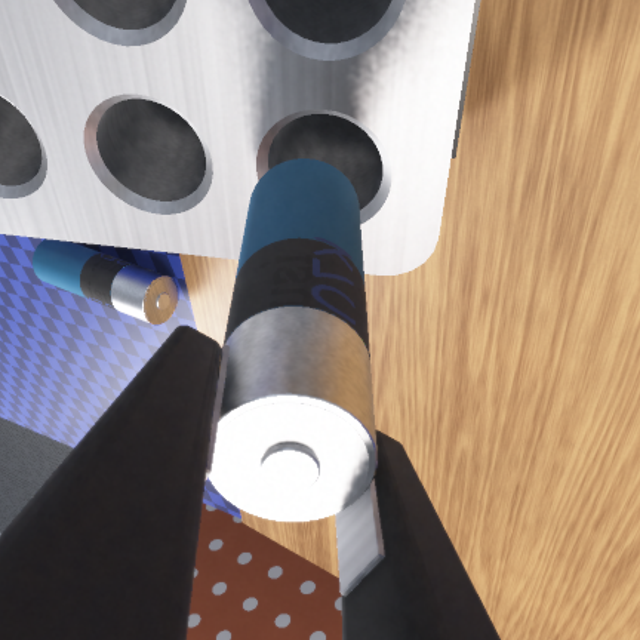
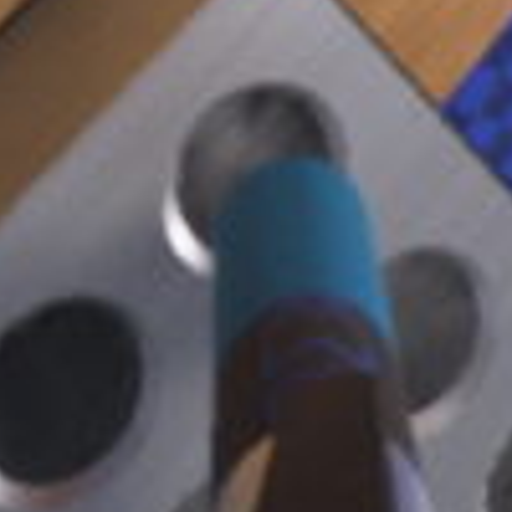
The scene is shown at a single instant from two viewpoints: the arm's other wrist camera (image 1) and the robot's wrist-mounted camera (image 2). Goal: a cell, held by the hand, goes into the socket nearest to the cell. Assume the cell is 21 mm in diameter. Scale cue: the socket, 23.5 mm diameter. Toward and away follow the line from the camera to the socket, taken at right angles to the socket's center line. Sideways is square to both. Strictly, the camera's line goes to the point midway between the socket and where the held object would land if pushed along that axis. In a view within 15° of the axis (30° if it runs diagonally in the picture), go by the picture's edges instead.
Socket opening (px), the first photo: (323, 174)
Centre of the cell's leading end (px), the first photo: (304, 212)
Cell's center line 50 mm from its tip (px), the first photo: (295, 367)
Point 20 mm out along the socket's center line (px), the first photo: (304, 237)
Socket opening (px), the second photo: (258, 181)
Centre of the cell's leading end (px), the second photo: (292, 234)
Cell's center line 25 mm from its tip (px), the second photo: (303, 356)
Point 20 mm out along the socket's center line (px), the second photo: (303, 255)
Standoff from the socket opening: 0.0129 m
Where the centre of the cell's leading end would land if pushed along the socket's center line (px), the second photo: (264, 188)
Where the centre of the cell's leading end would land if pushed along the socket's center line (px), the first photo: (316, 173)
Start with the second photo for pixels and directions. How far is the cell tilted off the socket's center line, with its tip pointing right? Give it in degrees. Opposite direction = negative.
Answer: 13
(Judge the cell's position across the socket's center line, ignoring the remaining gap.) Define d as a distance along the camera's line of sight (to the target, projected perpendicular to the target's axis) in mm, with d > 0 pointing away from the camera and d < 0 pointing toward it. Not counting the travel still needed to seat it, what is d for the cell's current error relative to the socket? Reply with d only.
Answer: 1.4
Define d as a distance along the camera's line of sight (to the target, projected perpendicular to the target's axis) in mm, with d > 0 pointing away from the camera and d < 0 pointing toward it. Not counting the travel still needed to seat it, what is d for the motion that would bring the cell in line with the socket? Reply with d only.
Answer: -1.4
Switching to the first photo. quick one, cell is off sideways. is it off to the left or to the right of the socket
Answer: to the left
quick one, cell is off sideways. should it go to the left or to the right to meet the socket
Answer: to the right
